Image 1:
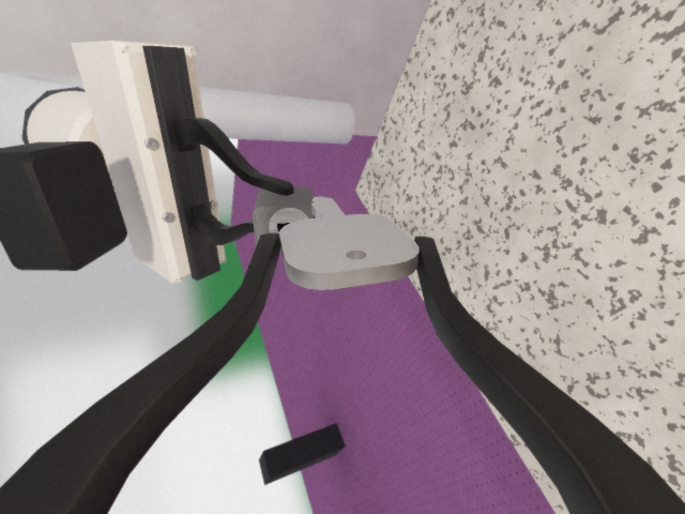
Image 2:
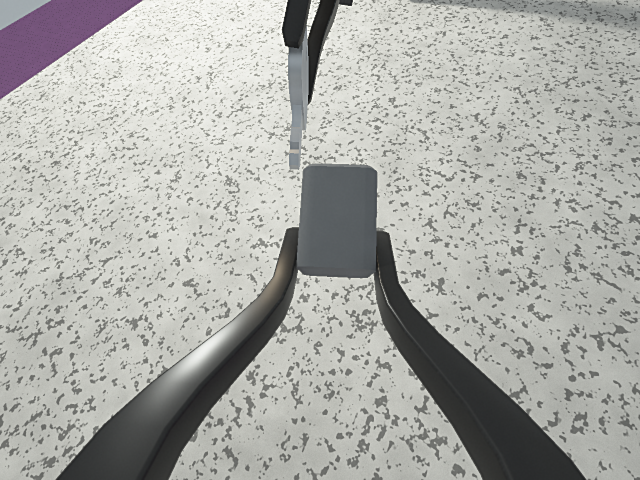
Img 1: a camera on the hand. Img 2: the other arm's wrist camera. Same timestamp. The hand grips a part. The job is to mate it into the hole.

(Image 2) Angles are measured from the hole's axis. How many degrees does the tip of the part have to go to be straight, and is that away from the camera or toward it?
7°, away from the camera

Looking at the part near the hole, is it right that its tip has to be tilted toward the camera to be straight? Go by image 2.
No

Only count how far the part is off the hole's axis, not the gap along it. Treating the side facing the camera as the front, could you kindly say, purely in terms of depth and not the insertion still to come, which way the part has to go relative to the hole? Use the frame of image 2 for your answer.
Toward the front

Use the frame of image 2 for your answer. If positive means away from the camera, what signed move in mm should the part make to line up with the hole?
-10 mm

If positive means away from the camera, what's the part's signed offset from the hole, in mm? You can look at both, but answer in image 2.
+10 mm

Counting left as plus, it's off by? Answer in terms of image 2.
11 mm

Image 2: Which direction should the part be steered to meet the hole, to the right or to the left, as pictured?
It should be steered to the right.

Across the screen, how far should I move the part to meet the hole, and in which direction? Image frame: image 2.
11 mm to the right
